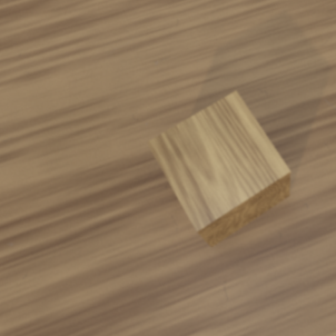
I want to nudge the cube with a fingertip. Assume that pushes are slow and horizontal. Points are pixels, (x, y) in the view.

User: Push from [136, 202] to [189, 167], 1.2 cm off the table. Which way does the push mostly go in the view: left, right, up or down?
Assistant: right

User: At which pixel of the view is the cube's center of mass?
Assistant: [223, 171]

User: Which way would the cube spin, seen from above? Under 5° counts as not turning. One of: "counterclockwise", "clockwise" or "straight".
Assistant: clockwise
